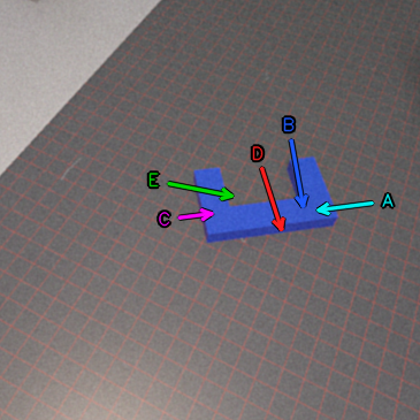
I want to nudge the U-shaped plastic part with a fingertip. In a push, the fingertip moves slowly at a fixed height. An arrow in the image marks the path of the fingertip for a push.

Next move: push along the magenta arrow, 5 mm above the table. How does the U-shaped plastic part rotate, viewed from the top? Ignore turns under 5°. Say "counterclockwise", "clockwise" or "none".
none
